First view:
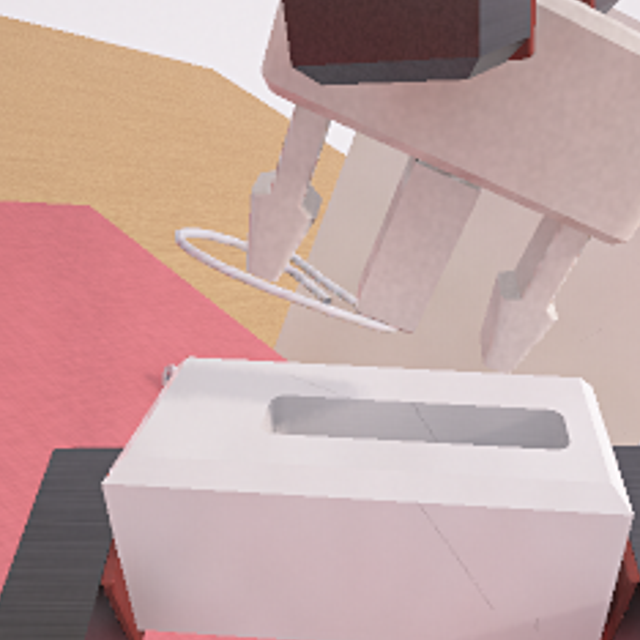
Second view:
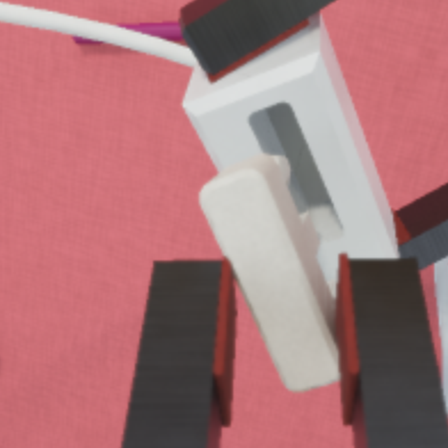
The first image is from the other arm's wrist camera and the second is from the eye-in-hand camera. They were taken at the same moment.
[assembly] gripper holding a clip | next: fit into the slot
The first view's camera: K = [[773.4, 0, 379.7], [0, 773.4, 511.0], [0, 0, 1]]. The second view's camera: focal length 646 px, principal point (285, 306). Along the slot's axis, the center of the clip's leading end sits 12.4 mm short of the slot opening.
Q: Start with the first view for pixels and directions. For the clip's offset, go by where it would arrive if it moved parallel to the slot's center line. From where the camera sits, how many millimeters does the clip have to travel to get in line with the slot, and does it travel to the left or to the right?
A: 4.0 mm, to the right

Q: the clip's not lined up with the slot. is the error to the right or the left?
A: to the left

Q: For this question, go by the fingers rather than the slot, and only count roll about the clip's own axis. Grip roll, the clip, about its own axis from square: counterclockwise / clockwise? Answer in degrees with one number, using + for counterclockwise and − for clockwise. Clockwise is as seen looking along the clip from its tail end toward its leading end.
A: 22

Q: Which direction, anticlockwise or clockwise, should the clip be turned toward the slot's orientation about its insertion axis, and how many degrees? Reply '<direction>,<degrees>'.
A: clockwise,2

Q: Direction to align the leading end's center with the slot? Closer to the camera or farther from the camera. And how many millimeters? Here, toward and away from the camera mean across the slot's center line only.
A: closer, 2.0 mm

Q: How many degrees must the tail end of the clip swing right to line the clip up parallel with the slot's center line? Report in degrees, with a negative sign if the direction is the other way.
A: -21

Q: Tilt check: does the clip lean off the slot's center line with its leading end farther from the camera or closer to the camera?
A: farther
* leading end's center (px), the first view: (384, 309)
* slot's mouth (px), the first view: (415, 421)
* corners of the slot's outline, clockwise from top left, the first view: (272, 394), (562, 410), (572, 450), (257, 432)
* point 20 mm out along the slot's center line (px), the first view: (424, 246)
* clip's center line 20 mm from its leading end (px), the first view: (465, 123)
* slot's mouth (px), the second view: (299, 180)
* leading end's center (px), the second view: (296, 232)
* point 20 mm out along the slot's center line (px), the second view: (297, 238)
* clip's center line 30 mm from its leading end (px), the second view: (275, 285)
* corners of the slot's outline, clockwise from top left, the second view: (244, 115), (288, 98), (347, 236), (308, 248)
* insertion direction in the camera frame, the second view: [0.04, -0.68, 0.73]
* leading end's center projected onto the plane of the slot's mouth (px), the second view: (298, 198)
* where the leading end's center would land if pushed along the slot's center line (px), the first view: (381, 411)
